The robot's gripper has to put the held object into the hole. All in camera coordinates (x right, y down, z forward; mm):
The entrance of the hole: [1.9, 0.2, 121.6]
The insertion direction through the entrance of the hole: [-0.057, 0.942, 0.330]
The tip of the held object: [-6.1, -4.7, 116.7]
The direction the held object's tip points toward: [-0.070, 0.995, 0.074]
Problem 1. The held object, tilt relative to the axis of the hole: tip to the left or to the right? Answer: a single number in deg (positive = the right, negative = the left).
-1
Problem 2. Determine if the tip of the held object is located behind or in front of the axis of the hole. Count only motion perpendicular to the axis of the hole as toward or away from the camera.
in front
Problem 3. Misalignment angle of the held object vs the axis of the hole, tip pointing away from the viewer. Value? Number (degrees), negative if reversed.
-15
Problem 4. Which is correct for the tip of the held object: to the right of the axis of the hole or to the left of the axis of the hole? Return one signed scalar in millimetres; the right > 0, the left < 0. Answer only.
-8
